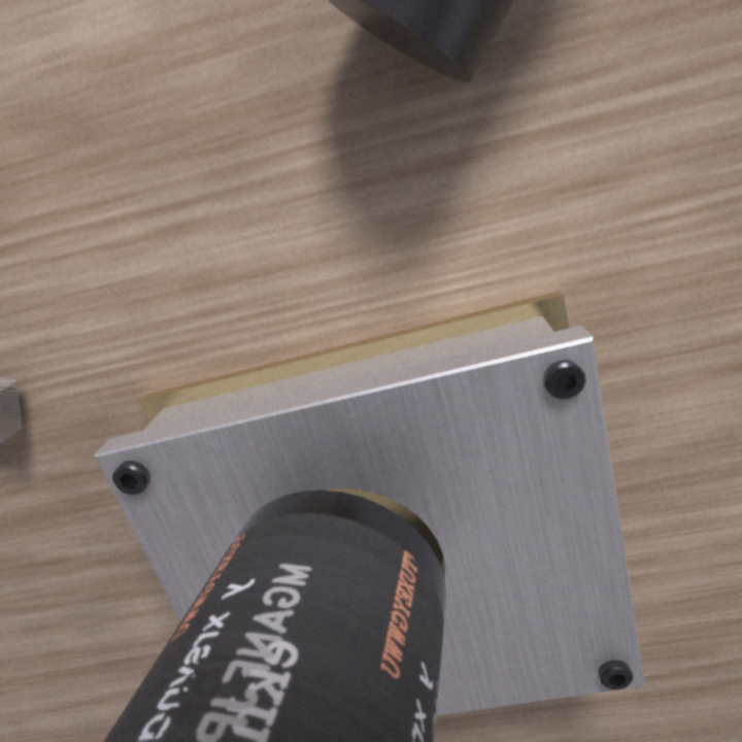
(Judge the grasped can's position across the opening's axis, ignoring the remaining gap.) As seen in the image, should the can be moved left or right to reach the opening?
Right
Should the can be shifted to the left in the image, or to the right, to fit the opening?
It should be shifted to the right.
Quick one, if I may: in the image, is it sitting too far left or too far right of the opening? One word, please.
left
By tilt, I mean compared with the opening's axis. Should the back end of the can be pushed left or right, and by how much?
Right, 7°
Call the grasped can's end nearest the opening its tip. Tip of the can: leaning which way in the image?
Right
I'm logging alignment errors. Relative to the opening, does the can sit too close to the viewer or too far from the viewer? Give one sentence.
It sits too close to the viewer.
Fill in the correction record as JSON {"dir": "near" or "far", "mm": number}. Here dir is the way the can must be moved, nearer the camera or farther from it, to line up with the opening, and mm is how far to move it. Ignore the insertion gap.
{"dir": "far", "mm": 8}
